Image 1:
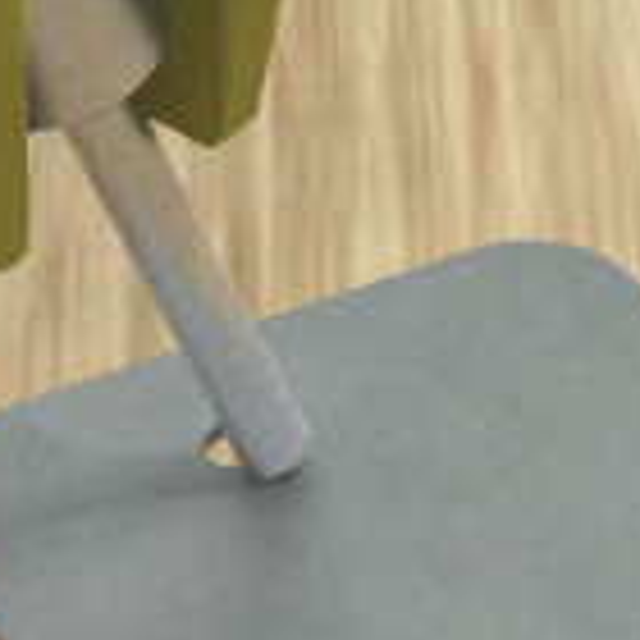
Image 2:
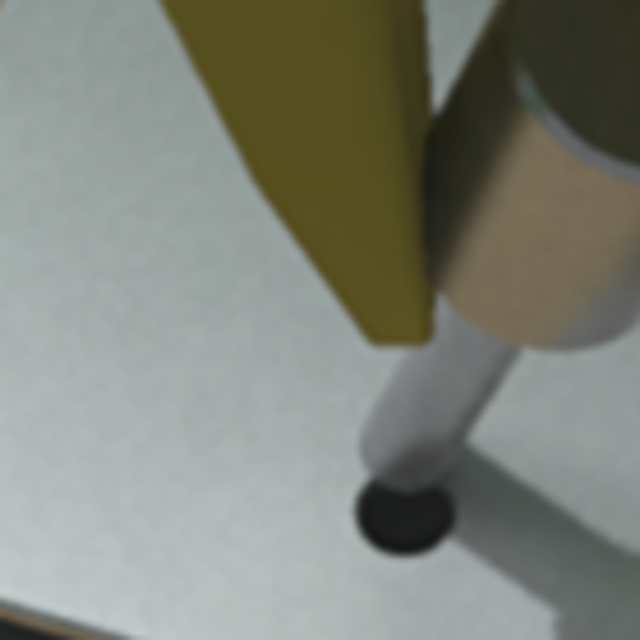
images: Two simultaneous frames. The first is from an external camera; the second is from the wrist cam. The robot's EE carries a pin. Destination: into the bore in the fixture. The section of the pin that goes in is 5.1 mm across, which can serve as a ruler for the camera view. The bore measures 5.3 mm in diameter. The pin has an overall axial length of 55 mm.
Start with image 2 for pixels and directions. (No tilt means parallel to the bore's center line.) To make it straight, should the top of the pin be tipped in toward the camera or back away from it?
It should be tipped 12 degrees back away from the camera.
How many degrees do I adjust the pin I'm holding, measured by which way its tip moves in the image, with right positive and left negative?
13°
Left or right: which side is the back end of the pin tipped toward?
Right
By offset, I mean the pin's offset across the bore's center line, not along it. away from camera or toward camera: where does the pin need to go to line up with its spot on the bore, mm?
toward camera, 3.4 mm
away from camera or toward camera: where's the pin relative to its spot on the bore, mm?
away from camera, 3.4 mm
